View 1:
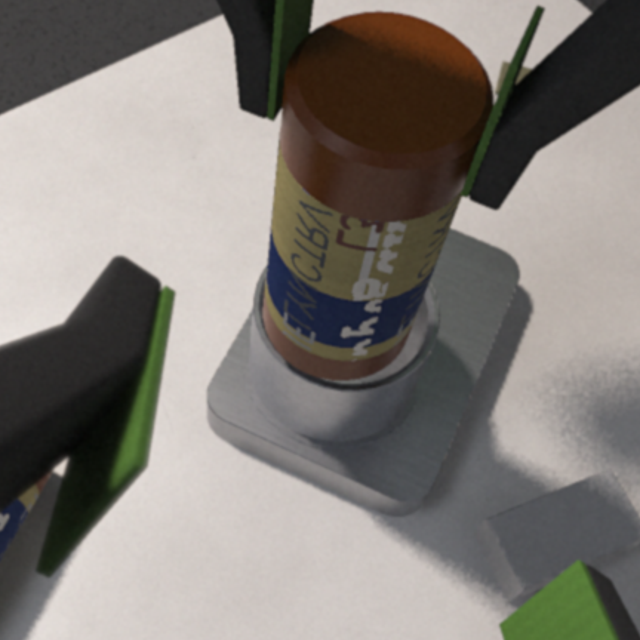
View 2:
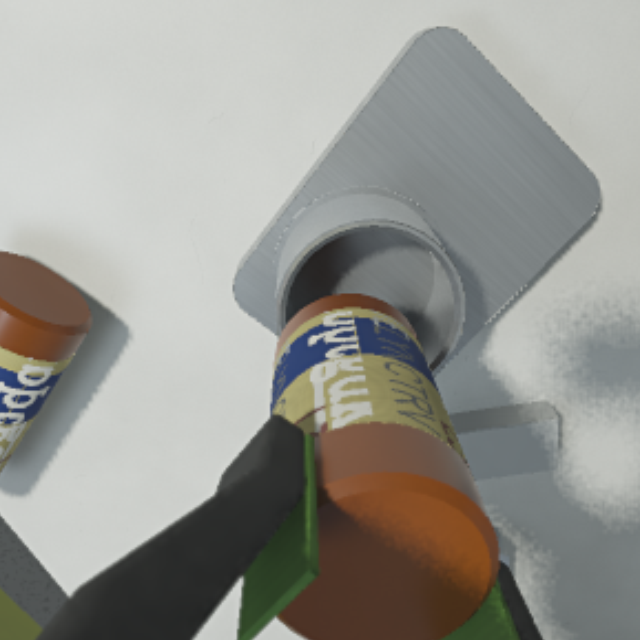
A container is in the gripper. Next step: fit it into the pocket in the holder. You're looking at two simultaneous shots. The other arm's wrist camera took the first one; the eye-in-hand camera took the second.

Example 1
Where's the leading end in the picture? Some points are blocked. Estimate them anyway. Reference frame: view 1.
(336, 318)
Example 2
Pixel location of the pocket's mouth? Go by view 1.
(347, 307)
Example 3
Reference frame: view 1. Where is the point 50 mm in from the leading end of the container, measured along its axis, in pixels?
(362, 205)
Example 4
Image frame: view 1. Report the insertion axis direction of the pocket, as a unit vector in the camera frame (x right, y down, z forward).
[-0.08, 0.46, 0.88]
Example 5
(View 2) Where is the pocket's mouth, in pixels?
(370, 317)
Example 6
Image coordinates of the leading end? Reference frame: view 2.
(347, 361)
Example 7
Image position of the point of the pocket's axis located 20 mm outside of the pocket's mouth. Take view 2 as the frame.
(377, 345)
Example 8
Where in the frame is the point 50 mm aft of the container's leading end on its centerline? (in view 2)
(361, 456)
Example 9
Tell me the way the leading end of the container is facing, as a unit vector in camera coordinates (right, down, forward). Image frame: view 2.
[-0.04, -0.52, 0.86]
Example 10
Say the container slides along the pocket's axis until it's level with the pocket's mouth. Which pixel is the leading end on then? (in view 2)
(345, 346)
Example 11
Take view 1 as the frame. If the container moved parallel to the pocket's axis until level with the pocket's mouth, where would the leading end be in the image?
(331, 337)
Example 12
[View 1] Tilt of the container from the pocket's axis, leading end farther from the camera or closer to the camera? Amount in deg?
0.0°
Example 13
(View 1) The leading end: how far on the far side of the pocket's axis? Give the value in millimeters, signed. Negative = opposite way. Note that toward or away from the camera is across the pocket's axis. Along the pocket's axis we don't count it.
-11.1
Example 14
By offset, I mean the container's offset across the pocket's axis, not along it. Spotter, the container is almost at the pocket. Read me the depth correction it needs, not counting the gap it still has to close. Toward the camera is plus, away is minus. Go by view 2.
+7.1 mm
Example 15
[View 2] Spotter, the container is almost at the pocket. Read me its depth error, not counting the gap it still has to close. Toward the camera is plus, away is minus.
-7.1 mm
